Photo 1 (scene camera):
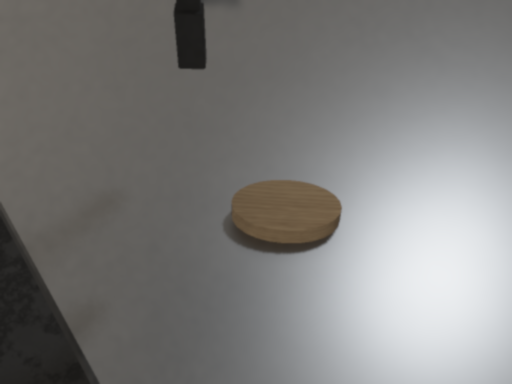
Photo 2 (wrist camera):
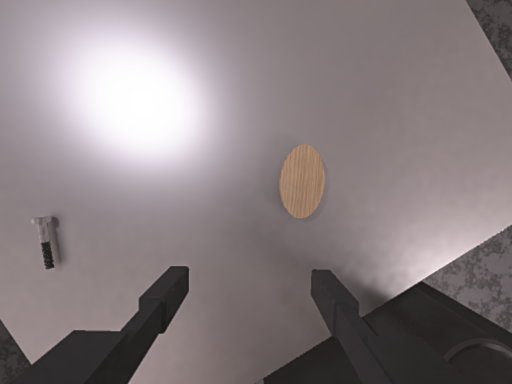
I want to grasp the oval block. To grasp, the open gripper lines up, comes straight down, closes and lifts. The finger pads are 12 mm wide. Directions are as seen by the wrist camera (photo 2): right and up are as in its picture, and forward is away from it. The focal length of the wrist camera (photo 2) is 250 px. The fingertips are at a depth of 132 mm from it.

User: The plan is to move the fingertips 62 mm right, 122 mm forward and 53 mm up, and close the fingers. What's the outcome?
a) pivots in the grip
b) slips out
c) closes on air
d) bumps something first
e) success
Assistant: d

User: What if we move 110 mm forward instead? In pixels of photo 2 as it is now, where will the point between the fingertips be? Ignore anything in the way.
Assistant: (252, 240)

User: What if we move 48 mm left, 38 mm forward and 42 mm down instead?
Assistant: (181, 323)

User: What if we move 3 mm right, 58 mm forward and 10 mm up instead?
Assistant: (255, 240)

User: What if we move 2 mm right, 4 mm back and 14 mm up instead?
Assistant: (254, 256)
